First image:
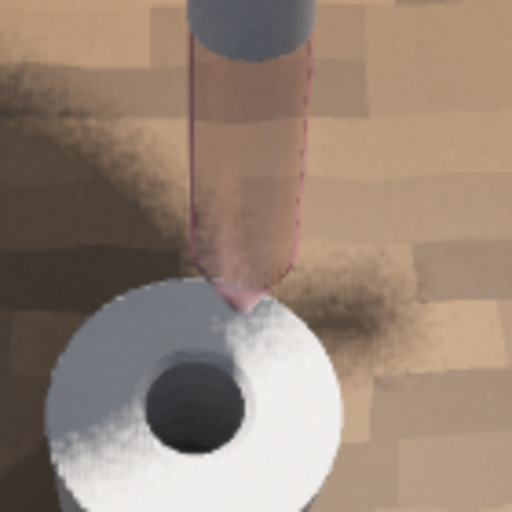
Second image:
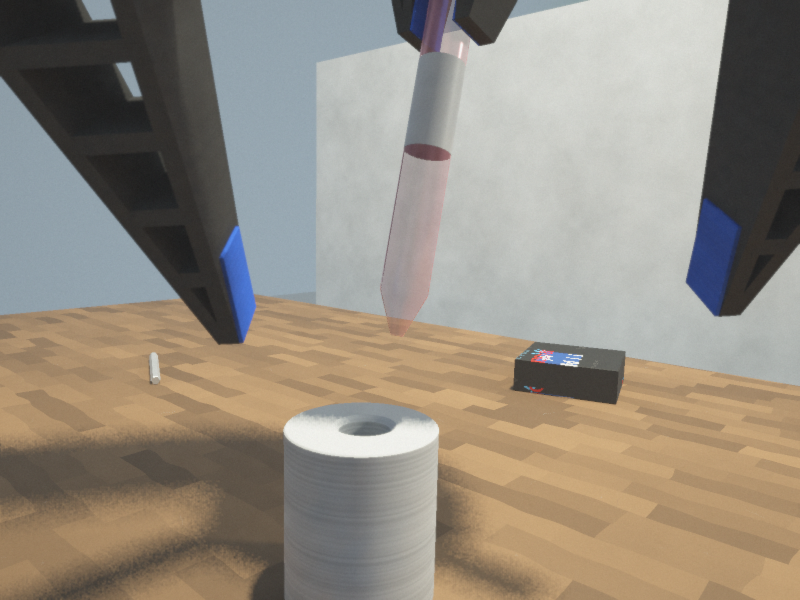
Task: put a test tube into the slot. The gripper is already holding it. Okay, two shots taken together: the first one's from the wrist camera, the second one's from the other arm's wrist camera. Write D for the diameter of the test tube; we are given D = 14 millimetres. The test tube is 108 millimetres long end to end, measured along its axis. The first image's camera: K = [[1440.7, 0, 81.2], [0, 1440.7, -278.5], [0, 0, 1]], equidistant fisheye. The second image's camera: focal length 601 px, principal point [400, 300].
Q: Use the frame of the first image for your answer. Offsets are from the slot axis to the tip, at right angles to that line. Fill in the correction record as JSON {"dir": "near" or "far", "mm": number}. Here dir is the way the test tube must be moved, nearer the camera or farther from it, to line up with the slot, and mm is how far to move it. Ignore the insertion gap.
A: {"dir": "near", "mm": 7.7}

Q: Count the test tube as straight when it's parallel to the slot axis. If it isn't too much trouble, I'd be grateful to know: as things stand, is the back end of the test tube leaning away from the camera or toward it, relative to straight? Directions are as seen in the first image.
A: Away

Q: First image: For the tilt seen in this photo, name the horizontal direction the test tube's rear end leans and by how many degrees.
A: Left, 4°

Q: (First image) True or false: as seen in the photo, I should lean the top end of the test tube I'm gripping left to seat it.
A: False

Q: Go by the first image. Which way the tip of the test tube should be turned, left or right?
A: It should be turned to the left.

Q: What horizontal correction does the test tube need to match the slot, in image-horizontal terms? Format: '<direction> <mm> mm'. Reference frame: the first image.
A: left 4.1 mm
